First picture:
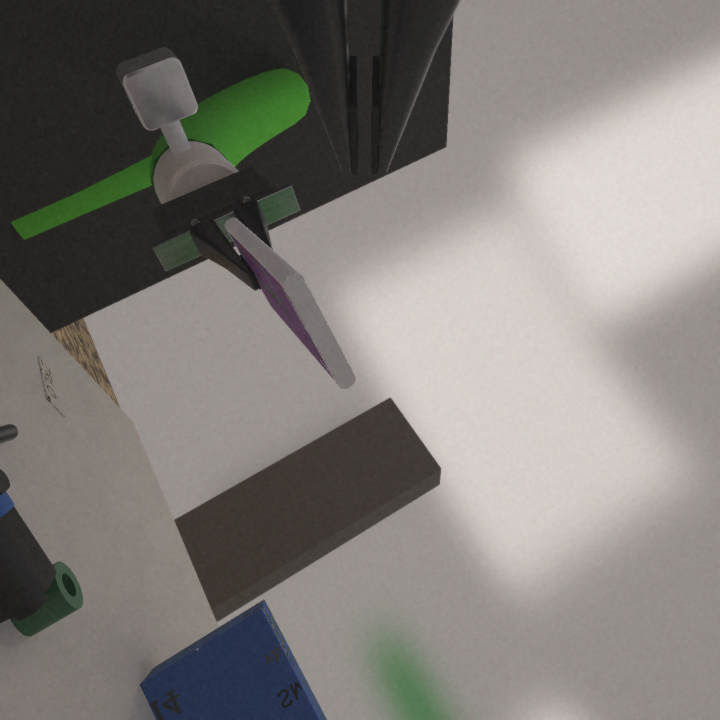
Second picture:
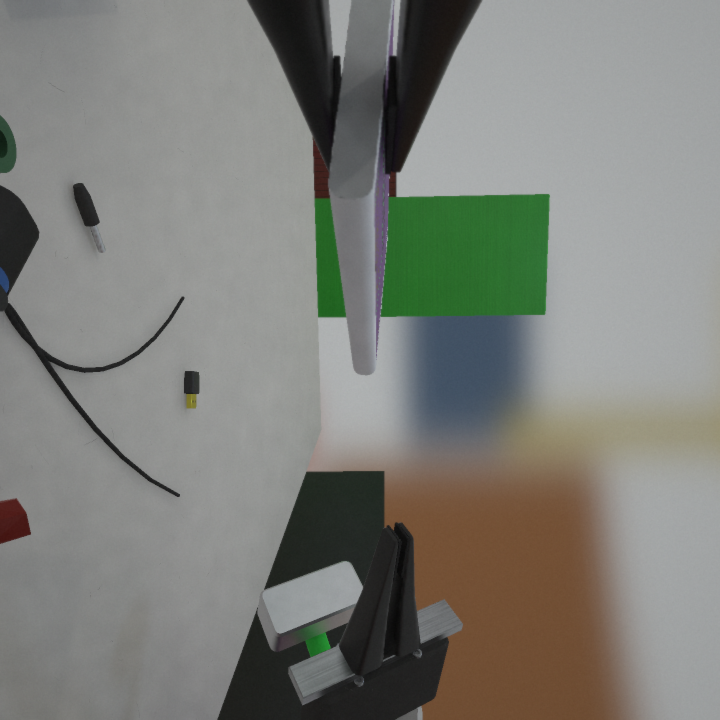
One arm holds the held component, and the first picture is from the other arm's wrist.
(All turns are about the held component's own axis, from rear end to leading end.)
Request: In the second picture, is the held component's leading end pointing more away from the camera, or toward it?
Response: away
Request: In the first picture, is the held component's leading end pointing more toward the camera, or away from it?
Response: toward
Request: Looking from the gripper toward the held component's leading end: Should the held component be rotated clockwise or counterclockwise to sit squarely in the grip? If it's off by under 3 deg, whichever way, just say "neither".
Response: counterclockwise
